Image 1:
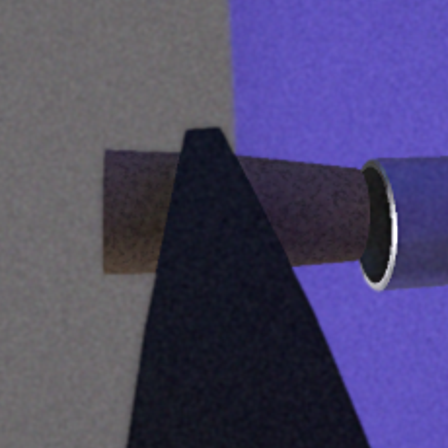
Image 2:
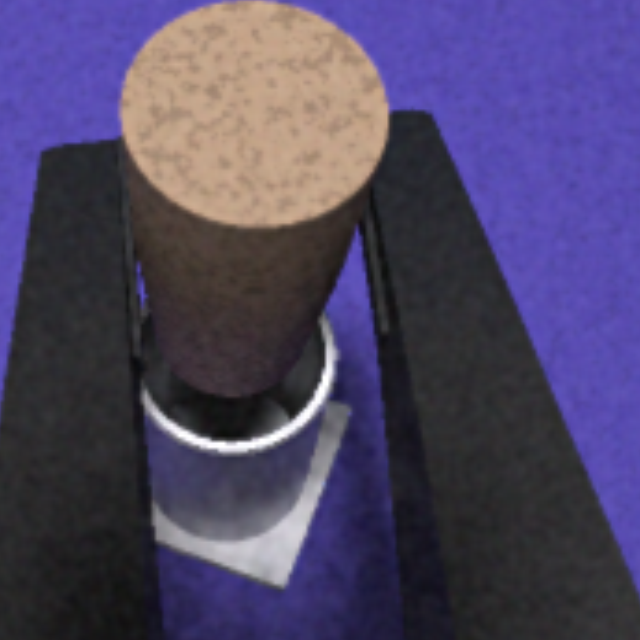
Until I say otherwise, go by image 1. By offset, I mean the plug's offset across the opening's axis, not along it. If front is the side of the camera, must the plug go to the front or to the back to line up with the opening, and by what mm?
To the front, 0.6 mm.
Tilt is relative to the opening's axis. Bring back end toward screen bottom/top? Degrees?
Toward screen bottom, 3°
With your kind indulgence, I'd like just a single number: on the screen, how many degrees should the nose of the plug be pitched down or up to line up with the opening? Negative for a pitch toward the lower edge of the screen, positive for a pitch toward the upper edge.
+3°
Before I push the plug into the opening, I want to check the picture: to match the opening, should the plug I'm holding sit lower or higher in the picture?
lower
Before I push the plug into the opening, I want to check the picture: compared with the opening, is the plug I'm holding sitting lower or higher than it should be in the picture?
higher
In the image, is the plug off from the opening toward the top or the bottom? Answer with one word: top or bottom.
top
